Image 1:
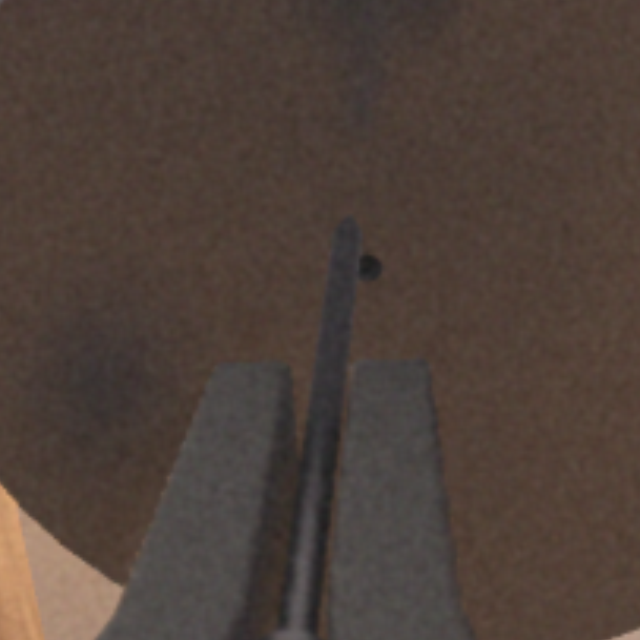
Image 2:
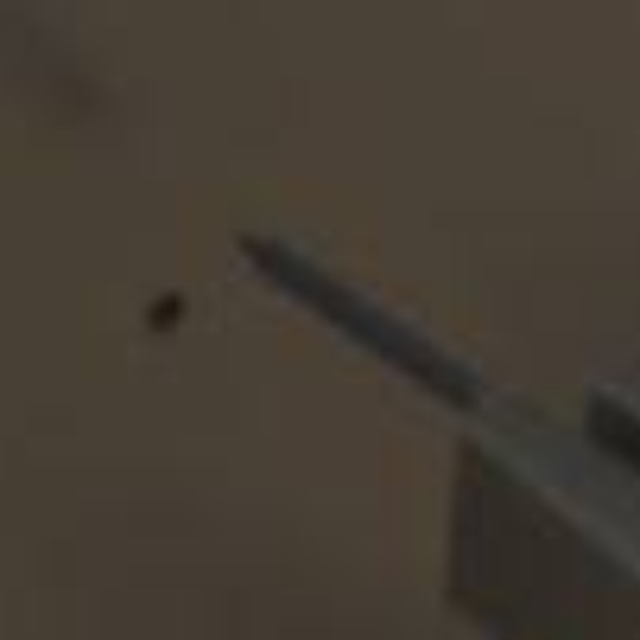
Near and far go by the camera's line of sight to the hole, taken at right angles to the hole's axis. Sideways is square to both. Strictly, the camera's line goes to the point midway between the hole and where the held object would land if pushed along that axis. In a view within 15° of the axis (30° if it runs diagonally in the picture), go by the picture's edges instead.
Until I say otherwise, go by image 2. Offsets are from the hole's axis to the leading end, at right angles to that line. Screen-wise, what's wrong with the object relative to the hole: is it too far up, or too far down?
It's too far up on the screen.

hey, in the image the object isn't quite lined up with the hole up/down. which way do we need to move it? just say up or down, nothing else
down

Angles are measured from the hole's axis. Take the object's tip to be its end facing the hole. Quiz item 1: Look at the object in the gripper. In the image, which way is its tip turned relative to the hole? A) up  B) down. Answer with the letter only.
B

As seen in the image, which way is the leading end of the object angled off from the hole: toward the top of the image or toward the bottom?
bottom

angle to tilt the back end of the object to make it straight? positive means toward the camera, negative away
-3.6°

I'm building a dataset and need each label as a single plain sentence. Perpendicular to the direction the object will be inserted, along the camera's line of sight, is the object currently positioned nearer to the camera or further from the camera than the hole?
It is positioned nearer to the camera.

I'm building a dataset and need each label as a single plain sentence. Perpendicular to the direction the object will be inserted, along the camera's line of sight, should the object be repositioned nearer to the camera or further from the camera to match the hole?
It should be repositioned further from the camera.
